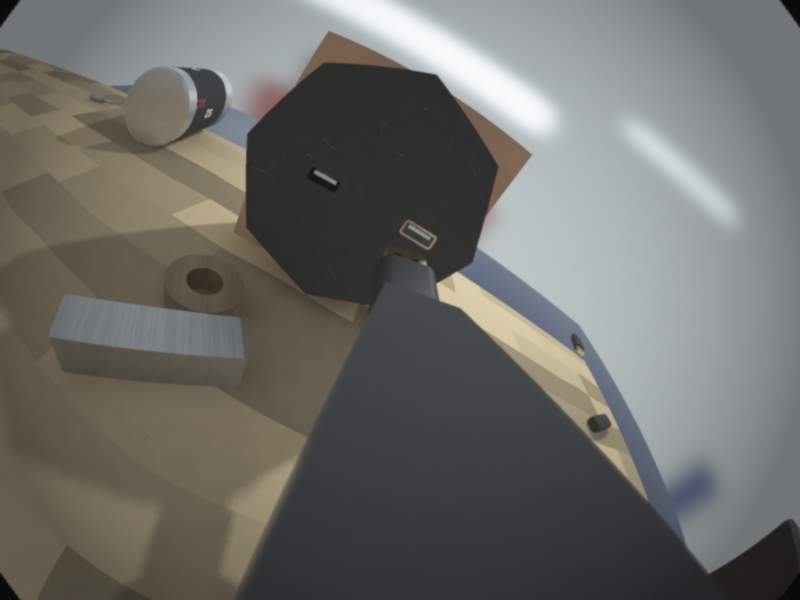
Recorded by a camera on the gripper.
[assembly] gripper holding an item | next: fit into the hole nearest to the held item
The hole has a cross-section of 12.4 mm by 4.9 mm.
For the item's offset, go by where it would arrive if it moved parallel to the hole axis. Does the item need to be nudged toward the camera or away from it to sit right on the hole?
Away from it
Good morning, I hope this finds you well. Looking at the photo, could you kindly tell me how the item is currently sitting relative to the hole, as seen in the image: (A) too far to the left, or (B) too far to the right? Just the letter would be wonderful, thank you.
A
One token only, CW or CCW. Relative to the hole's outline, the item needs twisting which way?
CW
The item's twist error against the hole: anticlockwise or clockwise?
The twist error is anticlockwise.
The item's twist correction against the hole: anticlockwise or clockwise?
The twist correction is clockwise.
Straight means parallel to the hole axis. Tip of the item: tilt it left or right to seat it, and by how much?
Right by 3°
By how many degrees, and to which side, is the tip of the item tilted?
3° to the left
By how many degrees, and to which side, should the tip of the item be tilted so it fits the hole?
3° to the right
